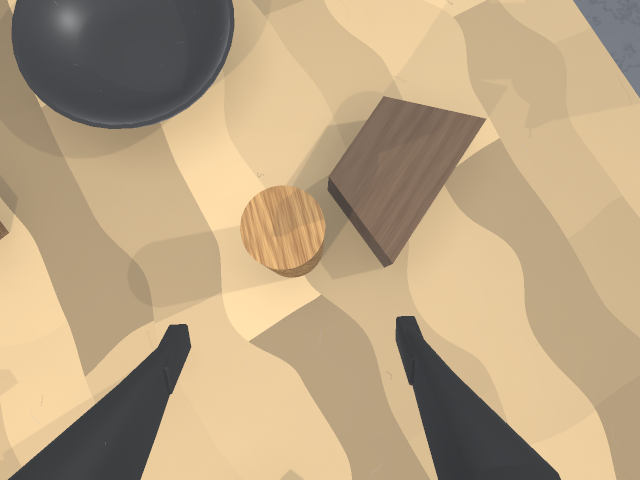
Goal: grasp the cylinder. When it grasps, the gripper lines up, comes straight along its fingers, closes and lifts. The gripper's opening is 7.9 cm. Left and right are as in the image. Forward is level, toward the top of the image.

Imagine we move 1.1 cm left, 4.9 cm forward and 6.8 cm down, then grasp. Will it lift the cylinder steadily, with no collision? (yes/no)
yes

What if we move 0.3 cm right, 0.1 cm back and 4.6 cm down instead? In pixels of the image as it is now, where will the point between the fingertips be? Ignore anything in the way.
(304, 326)

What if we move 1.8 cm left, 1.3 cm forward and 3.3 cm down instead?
(258, 299)

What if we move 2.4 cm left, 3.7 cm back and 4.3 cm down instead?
(246, 404)

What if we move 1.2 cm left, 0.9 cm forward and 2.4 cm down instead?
(268, 307)

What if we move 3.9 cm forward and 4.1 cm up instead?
(286, 211)

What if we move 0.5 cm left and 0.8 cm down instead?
(281, 330)

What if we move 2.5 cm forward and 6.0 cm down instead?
(299, 275)

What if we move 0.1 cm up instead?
(292, 332)
